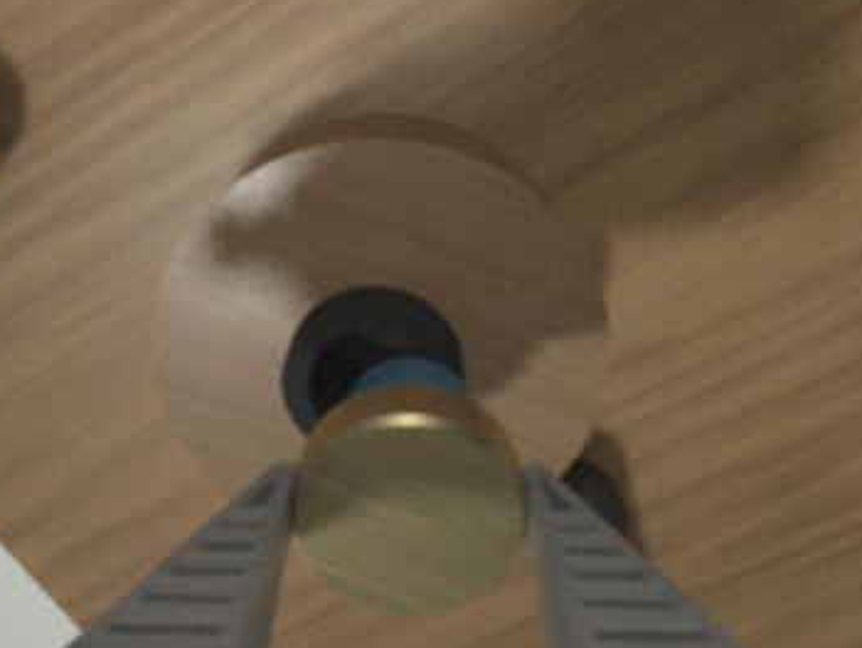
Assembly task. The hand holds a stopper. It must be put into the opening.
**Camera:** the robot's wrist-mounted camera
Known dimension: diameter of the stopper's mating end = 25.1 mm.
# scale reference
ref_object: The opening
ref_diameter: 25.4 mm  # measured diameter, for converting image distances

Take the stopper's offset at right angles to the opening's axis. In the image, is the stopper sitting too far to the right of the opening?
Yes

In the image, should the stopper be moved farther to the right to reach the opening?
No
